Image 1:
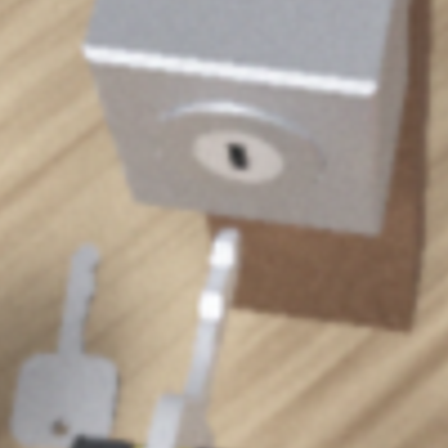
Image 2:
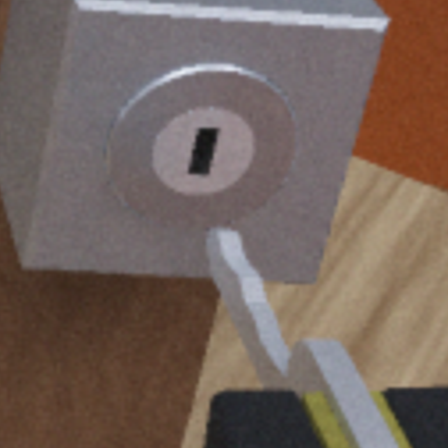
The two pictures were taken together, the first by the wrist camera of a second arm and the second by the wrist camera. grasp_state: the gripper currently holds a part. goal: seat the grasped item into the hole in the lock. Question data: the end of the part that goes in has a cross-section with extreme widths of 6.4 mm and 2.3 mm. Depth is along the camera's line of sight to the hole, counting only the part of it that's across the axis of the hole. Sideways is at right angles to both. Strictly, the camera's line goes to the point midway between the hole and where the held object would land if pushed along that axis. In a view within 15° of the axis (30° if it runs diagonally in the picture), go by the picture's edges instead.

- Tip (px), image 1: (231, 234)
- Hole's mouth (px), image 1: (238, 156)
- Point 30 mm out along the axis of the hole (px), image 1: (194, 352)
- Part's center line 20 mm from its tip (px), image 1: (202, 364)
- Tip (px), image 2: (217, 236)
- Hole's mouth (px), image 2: (203, 151)
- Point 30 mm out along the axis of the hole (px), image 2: (286, 316)
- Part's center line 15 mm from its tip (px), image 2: (258, 321)
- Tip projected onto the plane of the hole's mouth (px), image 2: (195, 190)
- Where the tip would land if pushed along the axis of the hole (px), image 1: (243, 178)

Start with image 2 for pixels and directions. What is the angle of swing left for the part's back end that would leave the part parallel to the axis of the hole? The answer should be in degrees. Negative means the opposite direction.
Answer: 0

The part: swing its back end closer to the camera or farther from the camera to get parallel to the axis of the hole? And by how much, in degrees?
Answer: 0 degrees

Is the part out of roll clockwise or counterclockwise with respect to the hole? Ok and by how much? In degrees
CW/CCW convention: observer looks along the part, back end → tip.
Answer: 5 degrees counterclockwise

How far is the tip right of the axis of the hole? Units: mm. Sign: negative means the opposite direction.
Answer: -3

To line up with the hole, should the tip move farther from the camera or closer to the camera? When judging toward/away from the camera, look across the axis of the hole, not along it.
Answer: Closer

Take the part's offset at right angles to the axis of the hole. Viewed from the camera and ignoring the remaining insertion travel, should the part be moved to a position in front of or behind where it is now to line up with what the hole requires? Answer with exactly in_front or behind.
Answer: in_front
